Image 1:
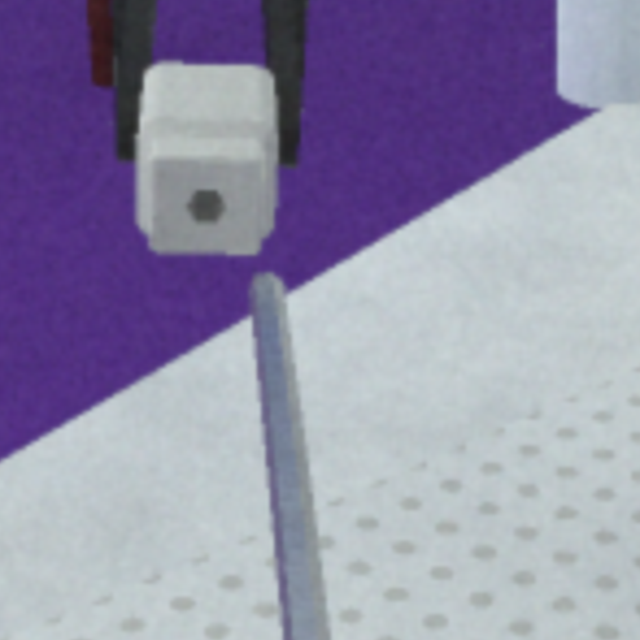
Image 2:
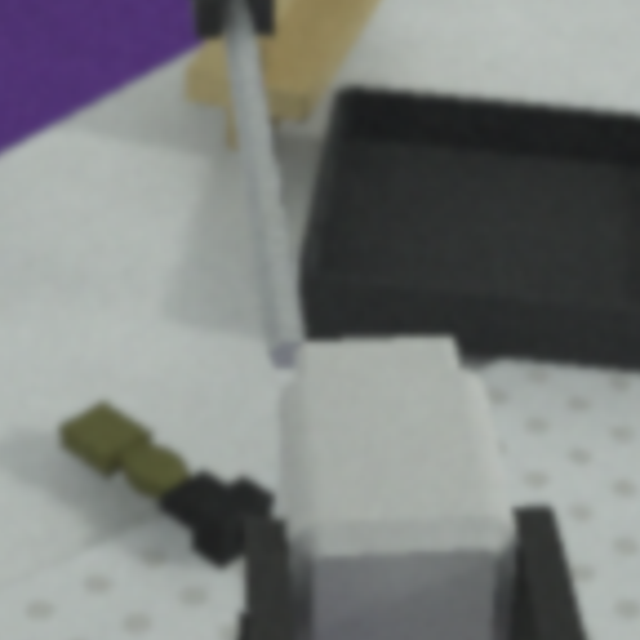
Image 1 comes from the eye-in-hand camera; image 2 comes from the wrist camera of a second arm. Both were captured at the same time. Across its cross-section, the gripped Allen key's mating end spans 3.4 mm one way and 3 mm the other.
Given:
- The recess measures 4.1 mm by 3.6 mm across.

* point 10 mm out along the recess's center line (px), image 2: [363, 323]
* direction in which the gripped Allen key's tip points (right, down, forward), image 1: [0.05, -0.48, 0.87]
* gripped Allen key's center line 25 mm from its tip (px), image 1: [282, 420]
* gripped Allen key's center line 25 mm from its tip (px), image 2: [264, 197]
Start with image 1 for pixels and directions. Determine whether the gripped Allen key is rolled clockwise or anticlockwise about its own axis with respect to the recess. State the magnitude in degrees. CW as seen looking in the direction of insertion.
Unclear from this view: probably between 7 degrees anticlockwise and 35 degrees anticlockwise. A closer look or another angle would help.
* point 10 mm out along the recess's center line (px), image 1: [205, 250]
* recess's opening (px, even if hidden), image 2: [374, 398]
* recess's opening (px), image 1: [206, 207]
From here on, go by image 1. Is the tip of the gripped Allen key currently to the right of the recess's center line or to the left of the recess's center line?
right
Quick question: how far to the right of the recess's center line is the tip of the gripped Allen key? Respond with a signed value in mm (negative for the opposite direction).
5.8
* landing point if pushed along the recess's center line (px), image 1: [264, 237]
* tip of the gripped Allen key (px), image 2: [287, 355]
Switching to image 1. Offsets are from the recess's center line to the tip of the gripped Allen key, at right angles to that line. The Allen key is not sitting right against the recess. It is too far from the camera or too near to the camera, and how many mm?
Too far from the camera, by 3.5 mm.
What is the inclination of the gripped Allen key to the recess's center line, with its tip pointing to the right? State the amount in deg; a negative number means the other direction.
-2
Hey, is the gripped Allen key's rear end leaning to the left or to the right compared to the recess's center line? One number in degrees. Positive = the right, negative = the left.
2
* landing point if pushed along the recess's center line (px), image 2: [294, 437]
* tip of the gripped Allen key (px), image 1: [266, 286]
